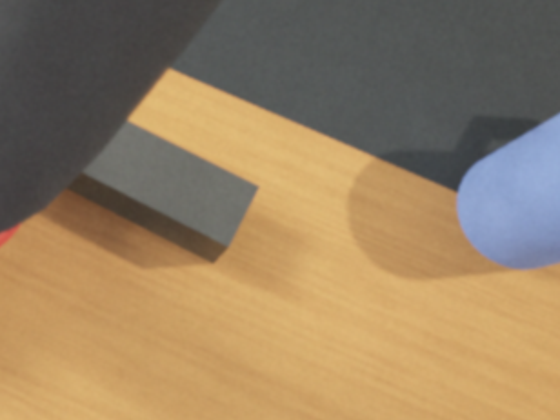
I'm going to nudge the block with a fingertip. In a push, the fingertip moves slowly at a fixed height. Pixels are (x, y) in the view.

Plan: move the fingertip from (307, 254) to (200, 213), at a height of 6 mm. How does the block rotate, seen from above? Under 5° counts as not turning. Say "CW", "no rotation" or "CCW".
no rotation
